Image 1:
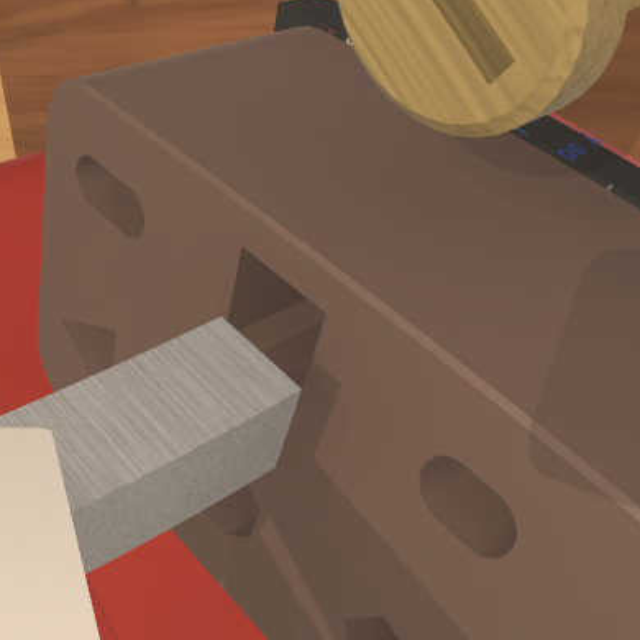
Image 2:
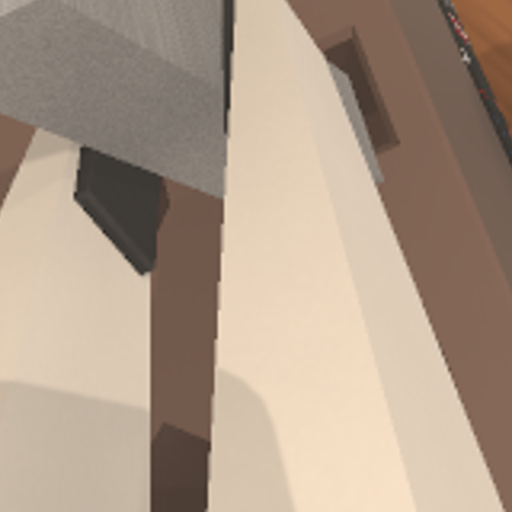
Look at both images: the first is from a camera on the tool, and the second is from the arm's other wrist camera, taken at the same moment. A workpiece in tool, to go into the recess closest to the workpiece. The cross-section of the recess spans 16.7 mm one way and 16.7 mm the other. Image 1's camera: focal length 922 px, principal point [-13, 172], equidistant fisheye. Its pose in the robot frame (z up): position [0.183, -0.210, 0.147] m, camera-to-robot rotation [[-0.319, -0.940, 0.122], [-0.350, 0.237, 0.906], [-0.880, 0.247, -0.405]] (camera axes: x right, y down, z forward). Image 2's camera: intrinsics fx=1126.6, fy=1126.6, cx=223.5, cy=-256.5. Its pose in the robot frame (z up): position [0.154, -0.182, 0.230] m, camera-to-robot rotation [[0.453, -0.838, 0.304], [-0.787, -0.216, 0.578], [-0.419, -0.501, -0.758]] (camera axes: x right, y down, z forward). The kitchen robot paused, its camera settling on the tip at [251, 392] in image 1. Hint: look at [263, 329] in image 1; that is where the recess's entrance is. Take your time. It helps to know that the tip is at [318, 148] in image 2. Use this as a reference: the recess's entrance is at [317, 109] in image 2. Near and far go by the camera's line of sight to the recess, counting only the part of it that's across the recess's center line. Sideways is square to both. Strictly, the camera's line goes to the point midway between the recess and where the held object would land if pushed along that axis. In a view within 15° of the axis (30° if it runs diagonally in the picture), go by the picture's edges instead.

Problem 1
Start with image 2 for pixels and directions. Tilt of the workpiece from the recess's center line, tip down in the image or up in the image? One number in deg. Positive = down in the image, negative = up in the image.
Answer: -1
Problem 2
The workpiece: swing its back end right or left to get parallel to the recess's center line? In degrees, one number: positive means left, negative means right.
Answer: -1
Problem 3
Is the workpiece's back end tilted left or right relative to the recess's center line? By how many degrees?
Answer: 1° left
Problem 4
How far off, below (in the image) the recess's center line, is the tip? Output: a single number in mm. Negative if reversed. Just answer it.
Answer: 8.3
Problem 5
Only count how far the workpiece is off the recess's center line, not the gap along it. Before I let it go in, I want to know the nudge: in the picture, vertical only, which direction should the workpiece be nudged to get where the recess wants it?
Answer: Up
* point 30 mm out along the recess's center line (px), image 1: [82, 410]
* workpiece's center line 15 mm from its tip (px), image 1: [157, 441]
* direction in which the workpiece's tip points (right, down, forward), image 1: [0.87, -0.27, 0.41]
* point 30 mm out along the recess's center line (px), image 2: [234, 49]
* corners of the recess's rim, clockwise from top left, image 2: [252, 81], [348, 34], [388, 139], [285, 187]
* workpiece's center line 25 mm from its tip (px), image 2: [240, 106]
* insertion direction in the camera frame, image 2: [0.42, 0.50, 0.76]
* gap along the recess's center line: 10.5 mm
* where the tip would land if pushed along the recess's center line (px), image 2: [344, 165]
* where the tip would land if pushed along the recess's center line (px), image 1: [309, 362]
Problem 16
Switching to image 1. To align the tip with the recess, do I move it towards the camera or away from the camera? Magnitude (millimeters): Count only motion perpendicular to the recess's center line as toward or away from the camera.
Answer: 6.1 mm away
